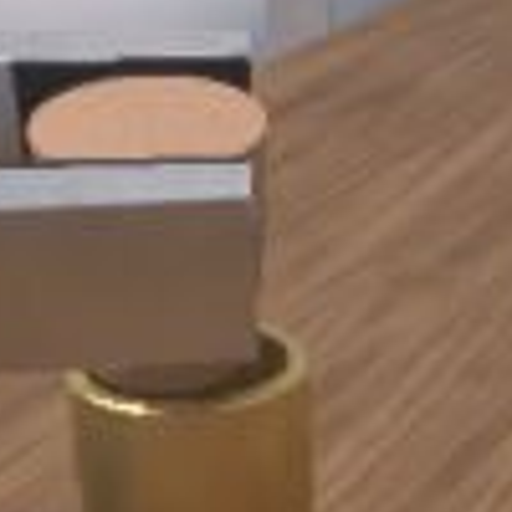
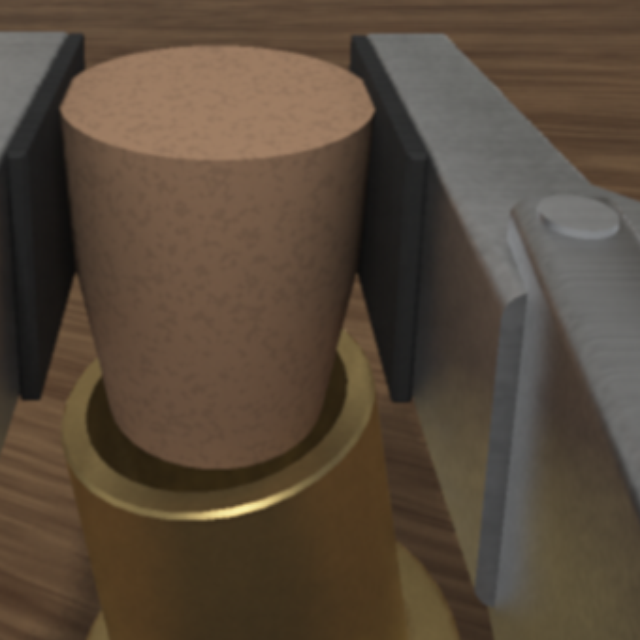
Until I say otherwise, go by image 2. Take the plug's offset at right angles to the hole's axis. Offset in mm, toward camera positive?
3 mm
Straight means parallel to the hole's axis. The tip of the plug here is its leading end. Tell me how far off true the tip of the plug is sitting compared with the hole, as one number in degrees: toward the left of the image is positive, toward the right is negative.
9°
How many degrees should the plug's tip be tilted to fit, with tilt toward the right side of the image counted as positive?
9°
